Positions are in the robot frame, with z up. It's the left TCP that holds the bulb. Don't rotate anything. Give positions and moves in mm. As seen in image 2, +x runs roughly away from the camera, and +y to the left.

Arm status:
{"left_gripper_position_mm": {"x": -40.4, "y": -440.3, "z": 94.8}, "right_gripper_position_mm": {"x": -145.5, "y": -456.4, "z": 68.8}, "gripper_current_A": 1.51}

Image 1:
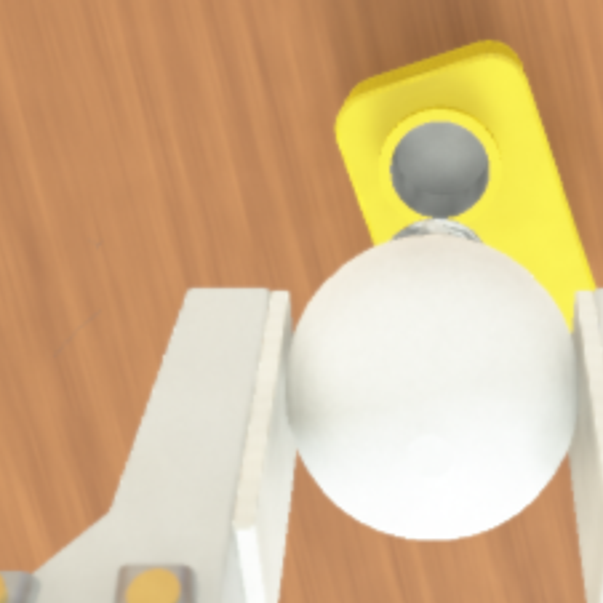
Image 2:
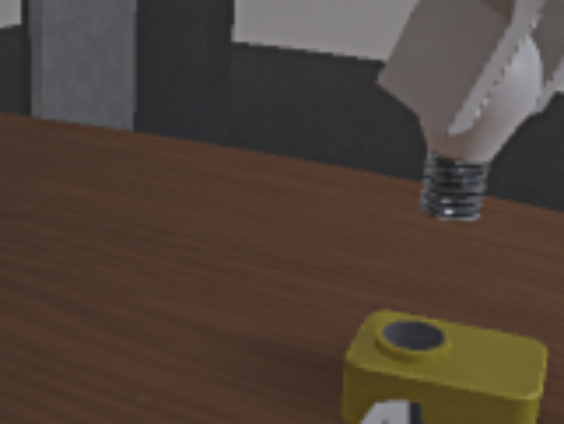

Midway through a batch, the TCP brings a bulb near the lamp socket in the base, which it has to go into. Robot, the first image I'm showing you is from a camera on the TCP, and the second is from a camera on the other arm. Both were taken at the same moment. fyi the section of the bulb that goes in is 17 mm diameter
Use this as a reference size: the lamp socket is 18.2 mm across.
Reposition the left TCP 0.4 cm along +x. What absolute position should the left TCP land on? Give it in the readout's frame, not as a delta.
{"x": -36.4, "y": -440.3, "z": 94.8}
